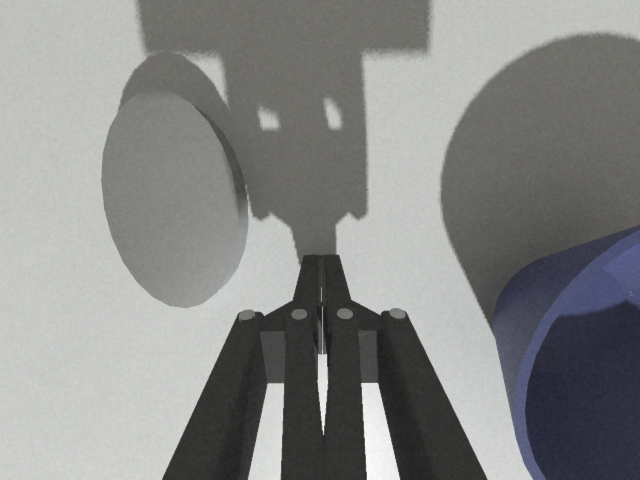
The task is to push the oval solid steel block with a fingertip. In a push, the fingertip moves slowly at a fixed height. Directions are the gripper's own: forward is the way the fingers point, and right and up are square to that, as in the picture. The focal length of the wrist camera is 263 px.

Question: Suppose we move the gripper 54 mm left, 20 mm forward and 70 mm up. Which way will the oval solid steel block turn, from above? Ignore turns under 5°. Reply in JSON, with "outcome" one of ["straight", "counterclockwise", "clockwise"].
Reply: {"outcome": "counterclockwise"}

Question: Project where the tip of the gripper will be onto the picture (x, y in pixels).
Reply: (187, 105)

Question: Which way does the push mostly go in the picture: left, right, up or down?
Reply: up

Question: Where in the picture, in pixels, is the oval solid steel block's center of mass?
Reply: (180, 205)

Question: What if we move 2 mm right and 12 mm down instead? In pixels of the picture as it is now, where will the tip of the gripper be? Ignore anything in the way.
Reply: (325, 298)

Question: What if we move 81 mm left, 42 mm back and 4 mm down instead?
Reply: (68, 362)
